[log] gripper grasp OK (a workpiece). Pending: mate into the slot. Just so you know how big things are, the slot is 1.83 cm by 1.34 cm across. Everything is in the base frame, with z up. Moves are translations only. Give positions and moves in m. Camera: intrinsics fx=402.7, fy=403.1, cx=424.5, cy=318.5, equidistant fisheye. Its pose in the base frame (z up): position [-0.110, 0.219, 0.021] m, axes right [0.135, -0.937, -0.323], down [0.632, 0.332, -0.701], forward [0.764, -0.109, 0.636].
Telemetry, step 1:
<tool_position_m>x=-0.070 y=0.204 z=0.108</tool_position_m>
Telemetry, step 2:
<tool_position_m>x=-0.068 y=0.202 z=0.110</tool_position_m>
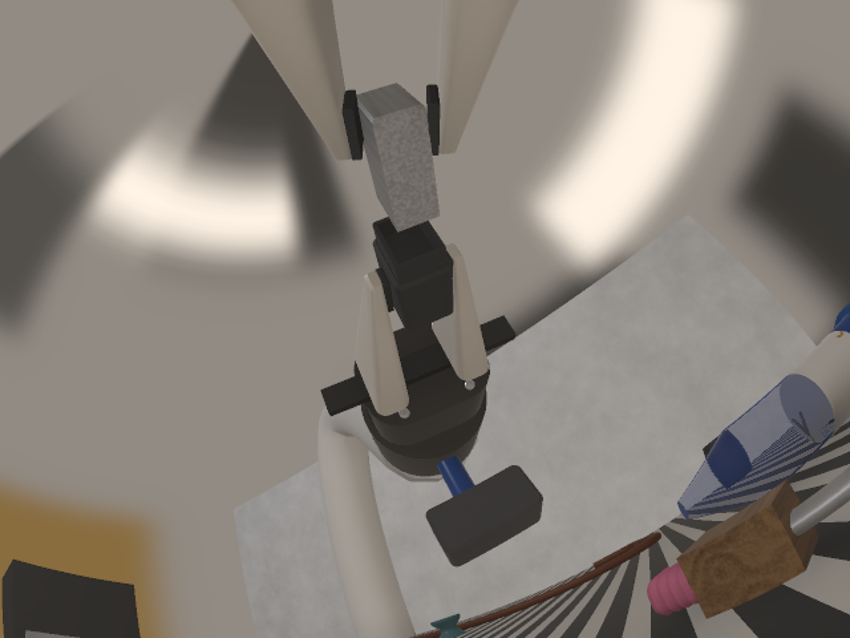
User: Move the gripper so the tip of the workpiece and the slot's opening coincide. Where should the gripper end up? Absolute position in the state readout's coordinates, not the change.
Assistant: x=-0.056 y=0.203 z=0.114
